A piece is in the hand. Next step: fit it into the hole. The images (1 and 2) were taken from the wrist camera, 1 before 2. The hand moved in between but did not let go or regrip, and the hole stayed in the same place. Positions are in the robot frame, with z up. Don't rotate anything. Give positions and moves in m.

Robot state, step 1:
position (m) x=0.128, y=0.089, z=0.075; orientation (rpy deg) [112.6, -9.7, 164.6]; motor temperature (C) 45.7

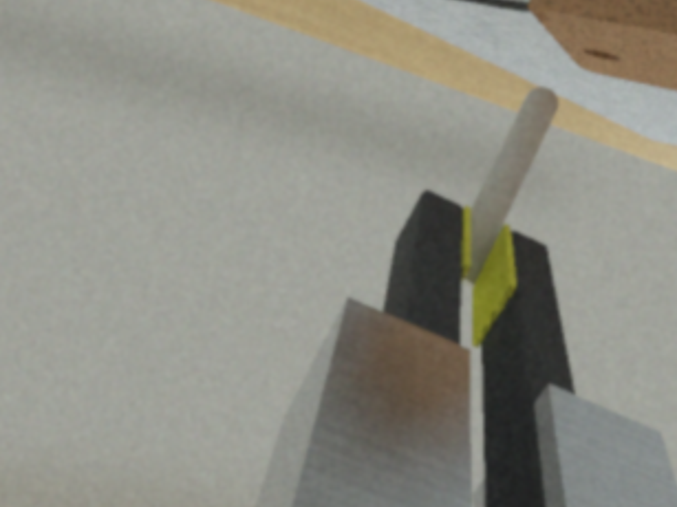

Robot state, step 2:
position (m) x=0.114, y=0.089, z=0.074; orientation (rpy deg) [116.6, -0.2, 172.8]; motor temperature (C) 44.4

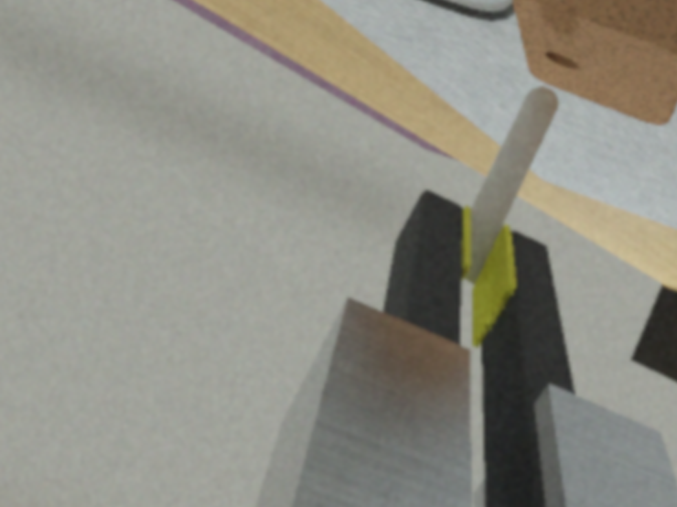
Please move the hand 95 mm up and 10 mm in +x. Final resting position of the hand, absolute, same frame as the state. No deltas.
x=0.124, y=0.089, z=0.169

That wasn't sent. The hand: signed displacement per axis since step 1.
x=-0.014, y=0.000, z=-0.001
